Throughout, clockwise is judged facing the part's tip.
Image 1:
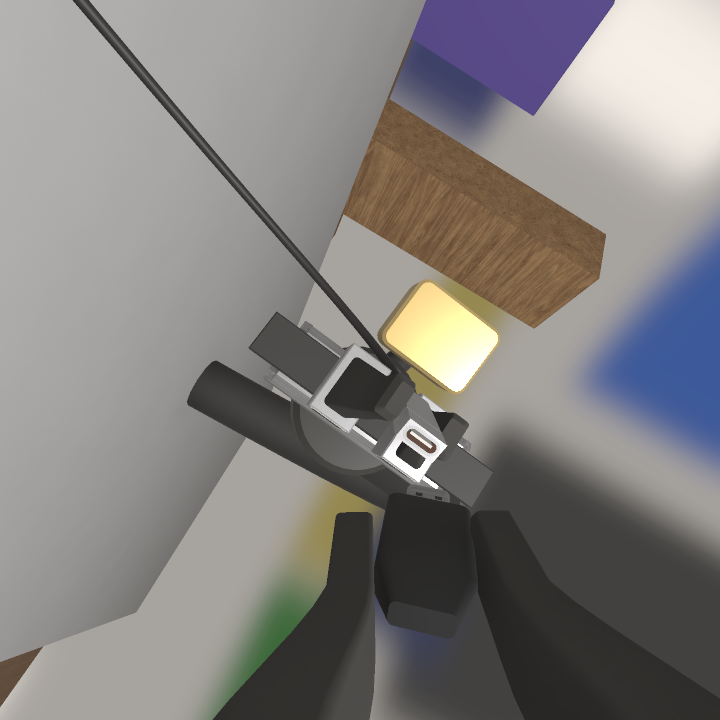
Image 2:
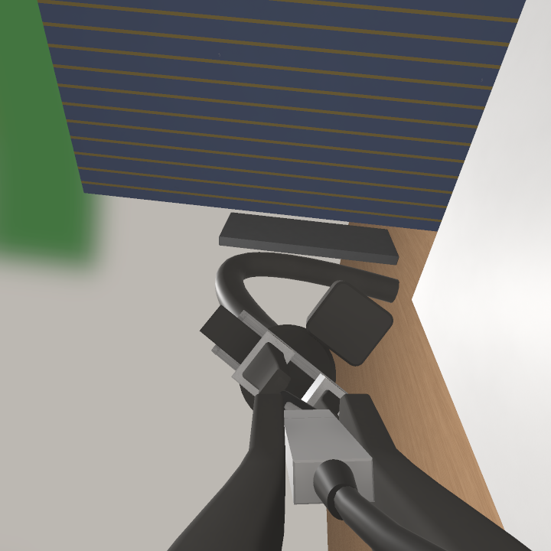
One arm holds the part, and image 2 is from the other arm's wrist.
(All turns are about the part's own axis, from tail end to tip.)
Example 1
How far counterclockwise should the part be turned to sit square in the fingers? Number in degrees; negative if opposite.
-8
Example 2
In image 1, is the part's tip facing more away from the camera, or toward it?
Away
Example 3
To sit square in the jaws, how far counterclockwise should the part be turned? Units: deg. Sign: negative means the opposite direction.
-8
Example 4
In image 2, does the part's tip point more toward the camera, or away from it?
Toward
